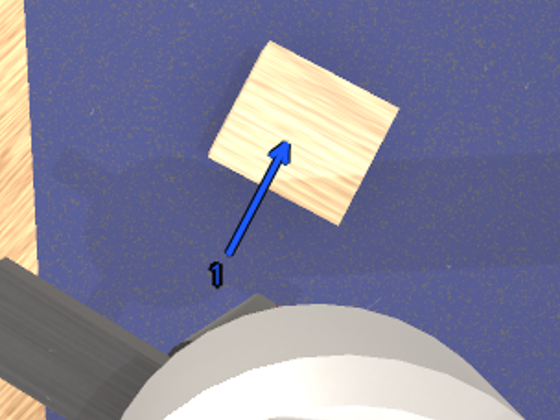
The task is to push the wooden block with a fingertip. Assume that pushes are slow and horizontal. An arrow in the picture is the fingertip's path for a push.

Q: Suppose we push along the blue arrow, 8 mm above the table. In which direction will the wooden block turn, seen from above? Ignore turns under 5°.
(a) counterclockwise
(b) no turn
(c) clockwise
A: b
